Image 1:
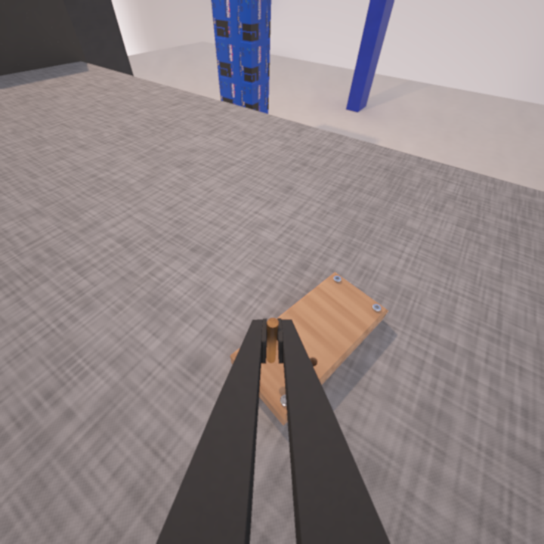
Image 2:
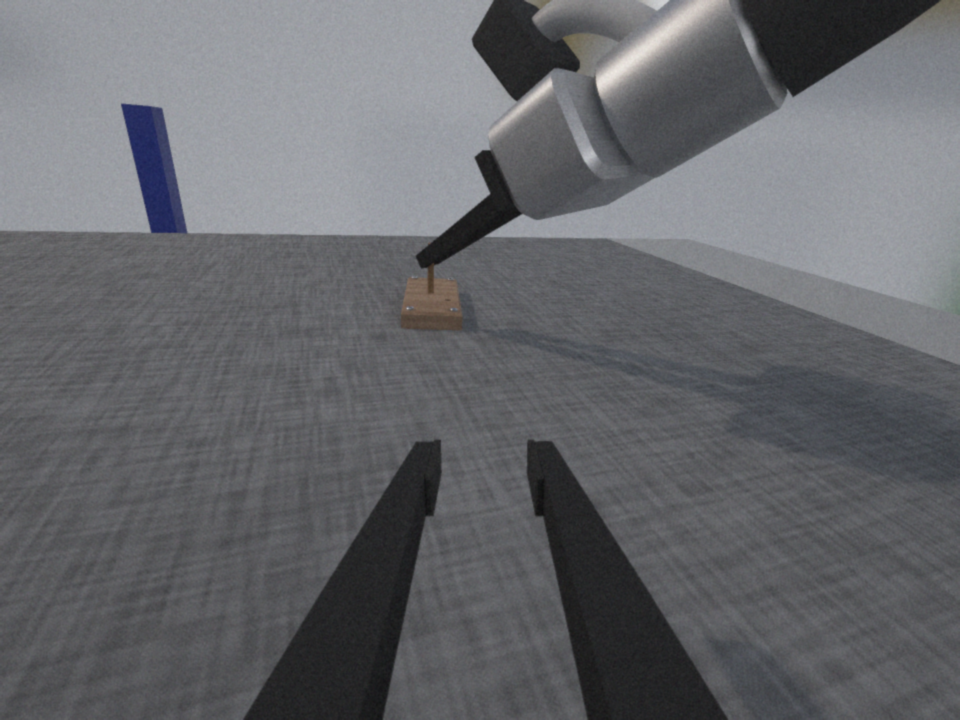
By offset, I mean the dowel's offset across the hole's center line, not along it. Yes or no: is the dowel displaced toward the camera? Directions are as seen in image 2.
Yes
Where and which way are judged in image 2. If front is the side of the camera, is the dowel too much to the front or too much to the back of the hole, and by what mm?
Too much to the front, 18.0 mm.
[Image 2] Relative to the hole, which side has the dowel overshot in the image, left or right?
Left
